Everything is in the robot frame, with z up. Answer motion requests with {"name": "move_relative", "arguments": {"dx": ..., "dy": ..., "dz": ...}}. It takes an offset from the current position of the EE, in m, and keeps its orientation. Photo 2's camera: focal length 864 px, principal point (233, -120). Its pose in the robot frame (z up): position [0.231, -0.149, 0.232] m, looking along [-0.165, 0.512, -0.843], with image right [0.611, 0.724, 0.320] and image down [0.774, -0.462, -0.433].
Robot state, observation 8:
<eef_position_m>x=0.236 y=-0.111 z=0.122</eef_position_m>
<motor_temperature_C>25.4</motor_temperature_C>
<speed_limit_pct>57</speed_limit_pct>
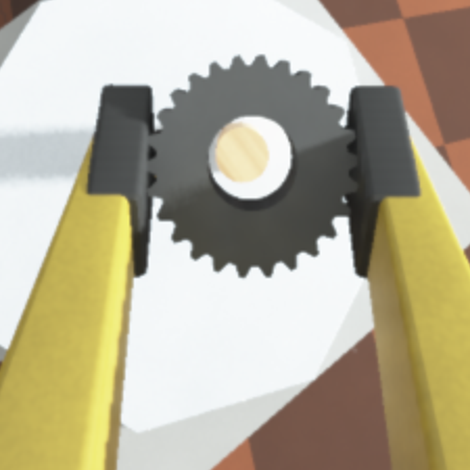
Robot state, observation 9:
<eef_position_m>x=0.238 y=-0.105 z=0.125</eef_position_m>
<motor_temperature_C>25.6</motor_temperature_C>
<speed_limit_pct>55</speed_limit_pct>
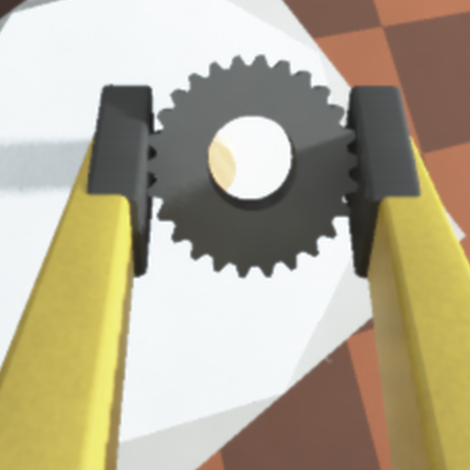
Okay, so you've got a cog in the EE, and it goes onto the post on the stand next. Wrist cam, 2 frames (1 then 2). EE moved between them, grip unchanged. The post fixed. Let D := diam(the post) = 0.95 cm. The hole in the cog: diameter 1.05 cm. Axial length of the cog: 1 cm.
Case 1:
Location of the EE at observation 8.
x=0.236 y=-0.111 z=0.122
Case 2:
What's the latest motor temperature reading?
25.6 C
